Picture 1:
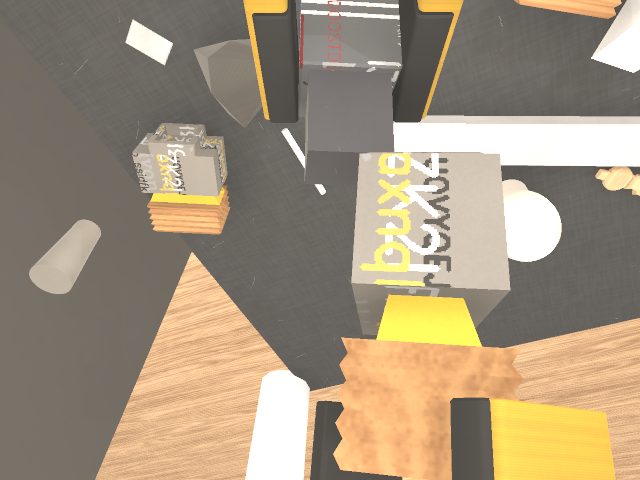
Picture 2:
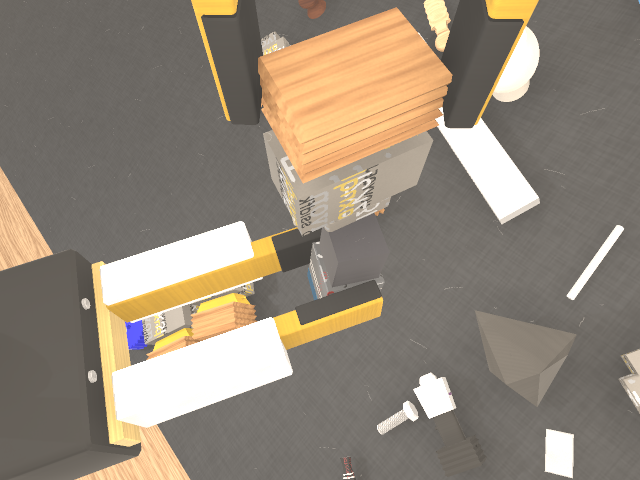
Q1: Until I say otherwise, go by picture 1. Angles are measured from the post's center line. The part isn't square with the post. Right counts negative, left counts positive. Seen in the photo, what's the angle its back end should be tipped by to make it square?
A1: -3°
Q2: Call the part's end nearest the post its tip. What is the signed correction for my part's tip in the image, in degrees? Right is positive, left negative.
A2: -3°
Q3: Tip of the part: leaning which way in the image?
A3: Right
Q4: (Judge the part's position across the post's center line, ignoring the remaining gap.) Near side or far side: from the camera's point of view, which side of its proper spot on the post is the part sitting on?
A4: Far side
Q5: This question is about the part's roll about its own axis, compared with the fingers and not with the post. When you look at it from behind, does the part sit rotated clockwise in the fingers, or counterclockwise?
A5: counterclockwise
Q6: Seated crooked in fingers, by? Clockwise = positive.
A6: -28°
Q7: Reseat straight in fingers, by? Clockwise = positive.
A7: +28°
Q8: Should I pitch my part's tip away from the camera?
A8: No.
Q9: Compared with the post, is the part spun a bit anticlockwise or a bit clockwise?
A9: anticlockwise
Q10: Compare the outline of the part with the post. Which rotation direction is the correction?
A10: Clockwise
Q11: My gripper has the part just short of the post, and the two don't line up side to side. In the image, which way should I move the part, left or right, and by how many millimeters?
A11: Left, 21 mm
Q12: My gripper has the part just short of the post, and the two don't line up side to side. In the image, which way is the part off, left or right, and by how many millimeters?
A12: Right, 21 mm
